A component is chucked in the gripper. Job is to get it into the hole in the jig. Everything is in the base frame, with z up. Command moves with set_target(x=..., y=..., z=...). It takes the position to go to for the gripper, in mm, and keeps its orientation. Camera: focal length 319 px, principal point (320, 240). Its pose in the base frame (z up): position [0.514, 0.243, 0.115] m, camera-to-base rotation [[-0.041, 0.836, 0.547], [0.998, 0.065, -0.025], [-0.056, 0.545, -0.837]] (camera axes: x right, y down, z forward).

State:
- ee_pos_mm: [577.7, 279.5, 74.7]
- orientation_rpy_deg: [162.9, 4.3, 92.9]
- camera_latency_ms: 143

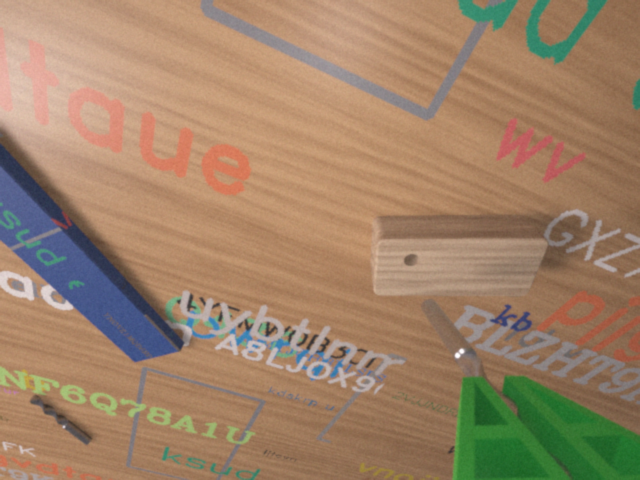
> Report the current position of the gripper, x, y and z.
[577.7, 279.5, 74.7]

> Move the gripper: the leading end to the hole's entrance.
set_target(x=573.6, y=276.6, z=55.5)
